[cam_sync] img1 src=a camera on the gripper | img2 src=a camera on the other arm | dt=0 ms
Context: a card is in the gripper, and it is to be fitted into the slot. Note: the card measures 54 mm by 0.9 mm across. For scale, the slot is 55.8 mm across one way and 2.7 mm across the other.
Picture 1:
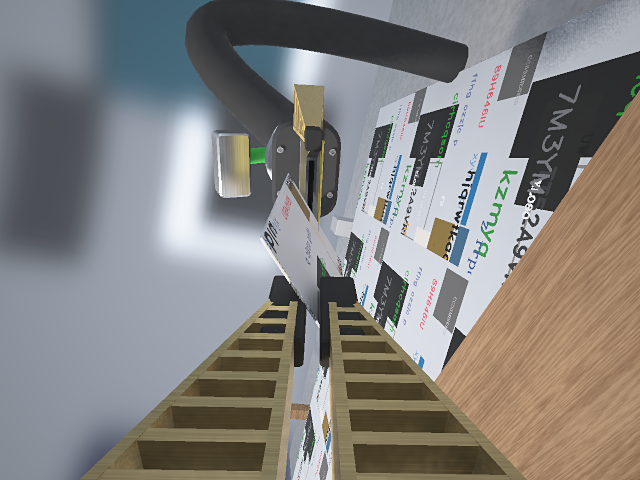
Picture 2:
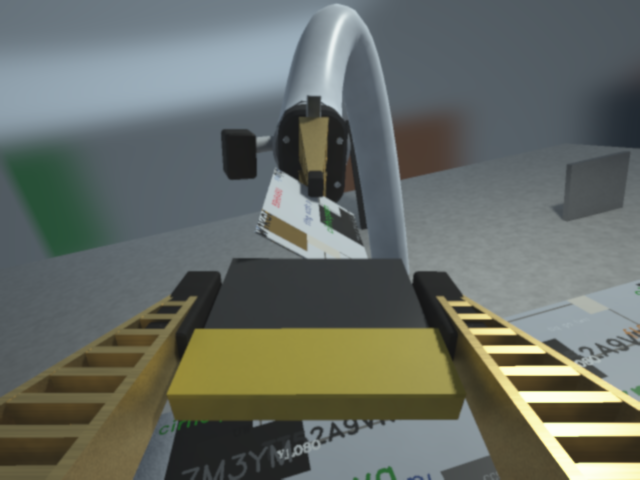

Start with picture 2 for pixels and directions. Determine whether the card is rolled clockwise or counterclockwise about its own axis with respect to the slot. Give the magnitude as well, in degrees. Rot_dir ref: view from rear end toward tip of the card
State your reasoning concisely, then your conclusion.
Across its tip, its midline runs from (258, 233) to (377, 296)
Matched to the slot, that would run from (250, 268) to (390, 265)
So it's rolled about 32° counterclockwise
=> Counterclockwise, 32°
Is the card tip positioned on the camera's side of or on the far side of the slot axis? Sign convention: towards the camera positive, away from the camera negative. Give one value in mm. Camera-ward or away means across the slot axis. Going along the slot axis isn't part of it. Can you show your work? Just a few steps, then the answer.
Picture 2: tip at (321, 266), slot at (317, 264)
Picture 1: tip at (315, 219), slot at (309, 214)
Let g be the gap along the axis, d the offset away from picture 2's camera, and s the offset to the right in picture 2
s ≈ 1.4 mm
In picture 2 it looks -0.8 mm out along the axis: 0.55 g - 0.84 d + 0.01 s = -0.8
In picture 1 it looks 3.5 mm across the axis (right is positive): 0.99 d + 0.16 s = 3.5
Solving: g = 3.6 mm, d = 3.3 mm
=> -3.3
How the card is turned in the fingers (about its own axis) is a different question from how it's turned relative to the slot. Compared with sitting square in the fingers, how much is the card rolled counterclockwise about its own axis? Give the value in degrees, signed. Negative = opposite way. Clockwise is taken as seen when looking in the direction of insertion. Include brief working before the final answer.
Across its tip, its midline runs from (258, 233) to (377, 296)
Square in the fingers, that would run from (250, 266) to (390, 267)
So it's rolled about 31° counterclockwise
=> 31
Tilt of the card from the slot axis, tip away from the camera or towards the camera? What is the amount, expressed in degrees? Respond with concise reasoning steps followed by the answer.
Tip at (321, 266)
50 mm back along its center line: (316, 215)
If it were straight, that would be at (320, 210)
The difference has a component of 4.4 px away from the camera
At about 1.85 px/mm, that's 4.4 / 1.85 = 2.4 mm
Its rear end leans asin(2.4 / 50) = 3° that way, so its tip points towards the camera
=> Towards, 3°
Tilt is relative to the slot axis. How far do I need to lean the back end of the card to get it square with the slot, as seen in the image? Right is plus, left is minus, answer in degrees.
2°
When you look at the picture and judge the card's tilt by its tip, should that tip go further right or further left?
The tip should go further left.
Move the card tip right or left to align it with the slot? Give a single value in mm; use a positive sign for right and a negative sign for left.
-1.4
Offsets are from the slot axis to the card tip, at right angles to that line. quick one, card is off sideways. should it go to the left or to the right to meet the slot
to the left
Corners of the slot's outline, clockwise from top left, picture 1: (309, 160), (314, 160), (310, 262), (305, 262)
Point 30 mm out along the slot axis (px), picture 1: (304, 236)
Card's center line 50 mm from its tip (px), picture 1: (314, 261)
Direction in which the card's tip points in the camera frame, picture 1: [0.00, -0.37, 0.93]
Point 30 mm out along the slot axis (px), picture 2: (317, 226)
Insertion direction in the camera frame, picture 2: [0.01, 0.48, -0.87]
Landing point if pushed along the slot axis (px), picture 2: (321, 272)
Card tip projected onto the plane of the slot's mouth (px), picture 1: (315, 217)
